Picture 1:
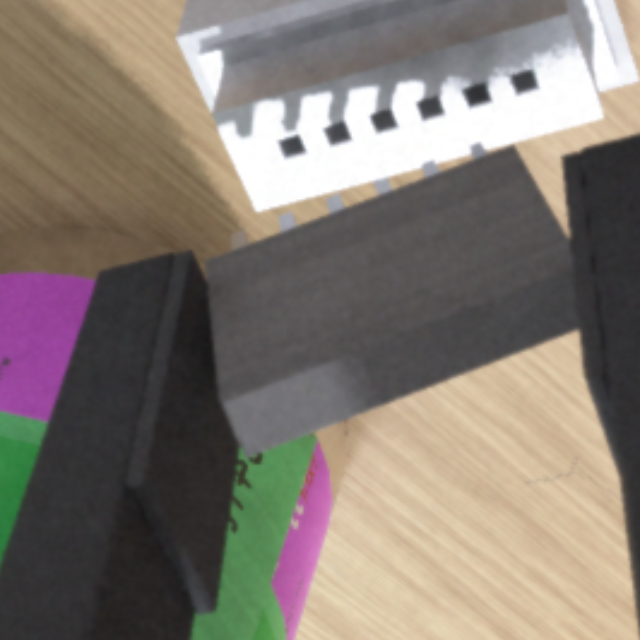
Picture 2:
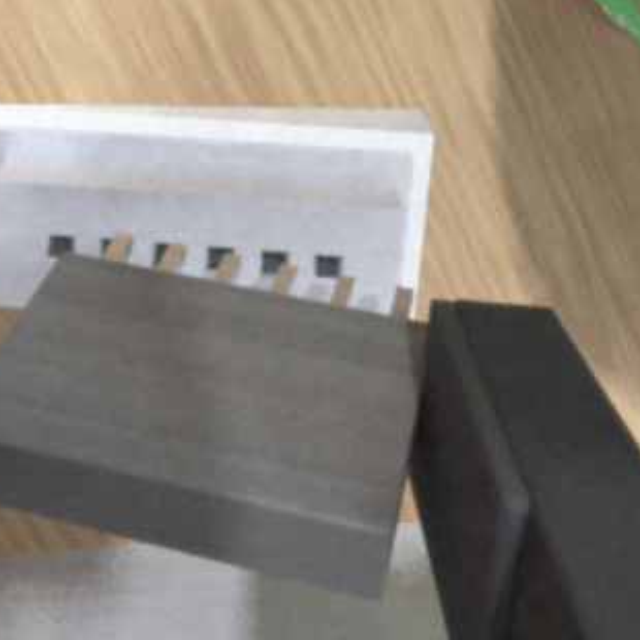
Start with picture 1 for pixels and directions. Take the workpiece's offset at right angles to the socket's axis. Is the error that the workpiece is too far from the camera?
Yes

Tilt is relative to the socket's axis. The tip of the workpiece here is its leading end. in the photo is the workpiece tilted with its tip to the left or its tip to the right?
left

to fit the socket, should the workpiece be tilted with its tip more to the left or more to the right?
right

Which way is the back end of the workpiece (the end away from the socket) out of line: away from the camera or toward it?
Toward it

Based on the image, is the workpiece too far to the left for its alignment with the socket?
Yes

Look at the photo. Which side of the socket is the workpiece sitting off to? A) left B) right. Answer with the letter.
A

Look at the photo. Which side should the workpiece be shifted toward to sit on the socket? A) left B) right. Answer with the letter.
B
